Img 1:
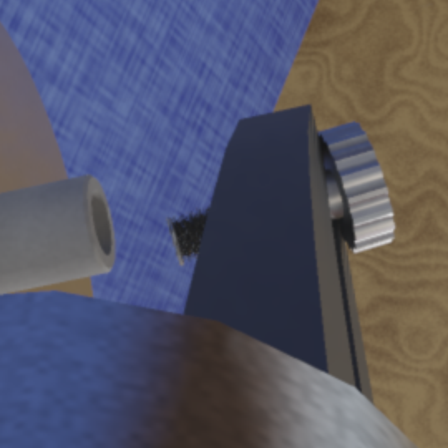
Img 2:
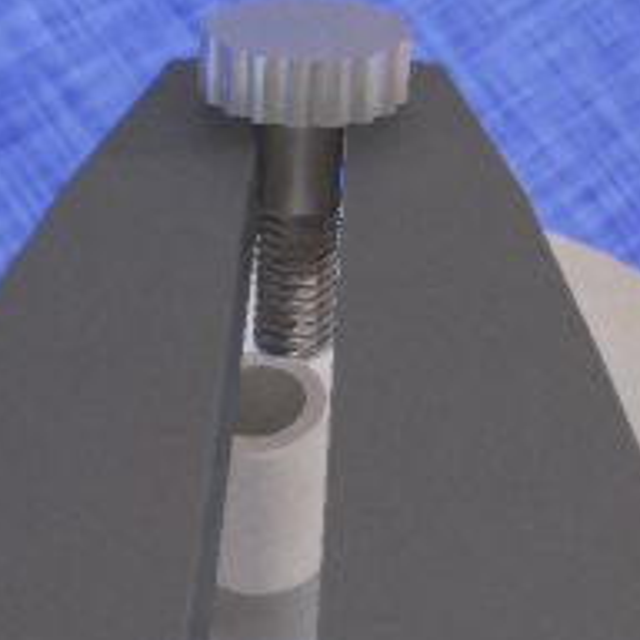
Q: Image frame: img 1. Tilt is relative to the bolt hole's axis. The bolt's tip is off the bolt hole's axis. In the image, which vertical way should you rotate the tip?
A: Up
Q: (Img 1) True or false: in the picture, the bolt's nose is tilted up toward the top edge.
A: False
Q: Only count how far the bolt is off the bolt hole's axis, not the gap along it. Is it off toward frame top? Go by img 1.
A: No
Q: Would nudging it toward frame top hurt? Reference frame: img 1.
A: No
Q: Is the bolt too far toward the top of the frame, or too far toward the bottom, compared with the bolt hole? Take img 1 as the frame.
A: Too far toward the bottom
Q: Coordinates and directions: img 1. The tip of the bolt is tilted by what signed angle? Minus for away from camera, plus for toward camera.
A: +12°
